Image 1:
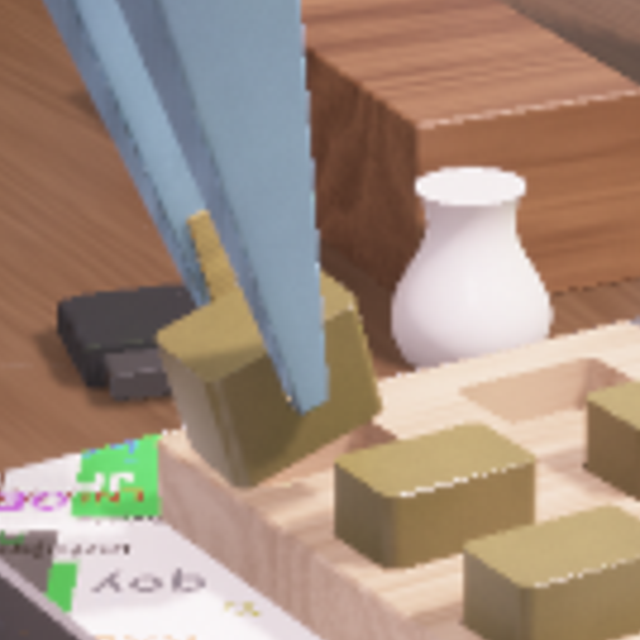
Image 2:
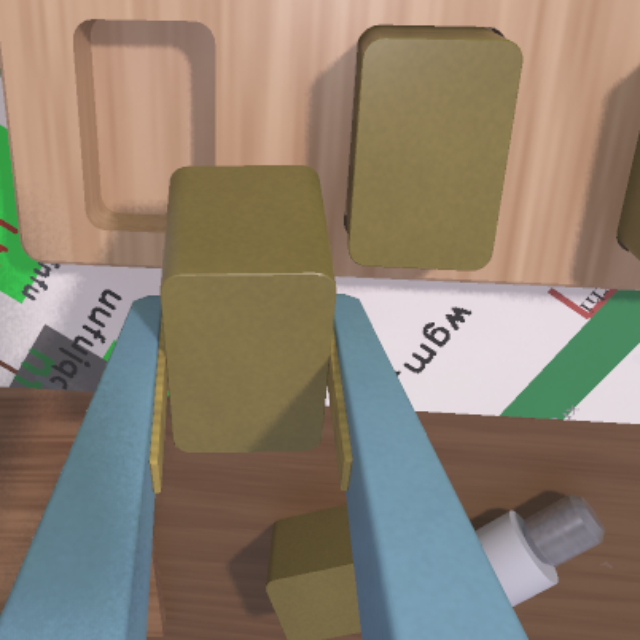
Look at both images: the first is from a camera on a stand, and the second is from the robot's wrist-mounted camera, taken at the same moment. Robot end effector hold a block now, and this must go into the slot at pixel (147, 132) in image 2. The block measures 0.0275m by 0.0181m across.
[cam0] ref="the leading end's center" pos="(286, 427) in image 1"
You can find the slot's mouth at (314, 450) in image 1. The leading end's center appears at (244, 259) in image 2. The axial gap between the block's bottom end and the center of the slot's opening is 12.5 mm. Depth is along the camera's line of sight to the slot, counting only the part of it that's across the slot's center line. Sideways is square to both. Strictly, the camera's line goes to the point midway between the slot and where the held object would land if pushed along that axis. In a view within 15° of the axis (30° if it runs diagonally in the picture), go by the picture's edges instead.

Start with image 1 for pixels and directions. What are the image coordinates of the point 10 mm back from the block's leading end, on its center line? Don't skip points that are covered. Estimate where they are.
(271, 376)

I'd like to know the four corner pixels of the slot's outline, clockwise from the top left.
(209, 449), (359, 412), (419, 451), (267, 489)

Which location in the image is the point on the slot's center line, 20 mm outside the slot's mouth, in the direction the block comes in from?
(311, 334)

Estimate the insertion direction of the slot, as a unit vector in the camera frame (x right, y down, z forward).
[0.01, 0.87, 0.49]

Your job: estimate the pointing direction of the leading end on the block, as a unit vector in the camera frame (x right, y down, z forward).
[0.20, 0.70, 0.69]

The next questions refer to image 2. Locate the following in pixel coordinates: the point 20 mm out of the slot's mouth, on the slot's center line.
(112, 164)

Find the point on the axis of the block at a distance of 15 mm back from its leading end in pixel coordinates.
(246, 335)

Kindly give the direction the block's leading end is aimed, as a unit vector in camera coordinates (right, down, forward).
[-0.01, -0.70, 0.71]

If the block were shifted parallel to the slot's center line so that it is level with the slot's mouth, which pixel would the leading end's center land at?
(252, 231)

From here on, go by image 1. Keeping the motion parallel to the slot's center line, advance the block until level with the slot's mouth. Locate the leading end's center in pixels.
(288, 500)

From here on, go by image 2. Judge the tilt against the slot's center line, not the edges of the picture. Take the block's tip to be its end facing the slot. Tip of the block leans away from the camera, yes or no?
No

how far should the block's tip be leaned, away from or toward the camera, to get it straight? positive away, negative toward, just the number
+12°

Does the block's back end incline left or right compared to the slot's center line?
Right

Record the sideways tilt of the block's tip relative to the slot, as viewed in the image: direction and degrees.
Left, 14°

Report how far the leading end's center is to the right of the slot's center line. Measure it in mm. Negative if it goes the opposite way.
19.6

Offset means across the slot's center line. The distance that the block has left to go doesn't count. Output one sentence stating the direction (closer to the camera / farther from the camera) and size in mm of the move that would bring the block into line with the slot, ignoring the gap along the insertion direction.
Move it 4.0 mm closer to the camera.

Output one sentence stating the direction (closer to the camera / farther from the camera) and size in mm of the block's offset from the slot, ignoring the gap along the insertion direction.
The block is 4.0 mm farther from the camera.

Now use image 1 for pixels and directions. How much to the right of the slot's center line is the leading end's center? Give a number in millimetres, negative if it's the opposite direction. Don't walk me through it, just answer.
-4.4

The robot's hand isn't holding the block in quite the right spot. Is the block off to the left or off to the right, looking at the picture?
It's off to the left.

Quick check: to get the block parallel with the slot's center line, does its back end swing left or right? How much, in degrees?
12 degrees right
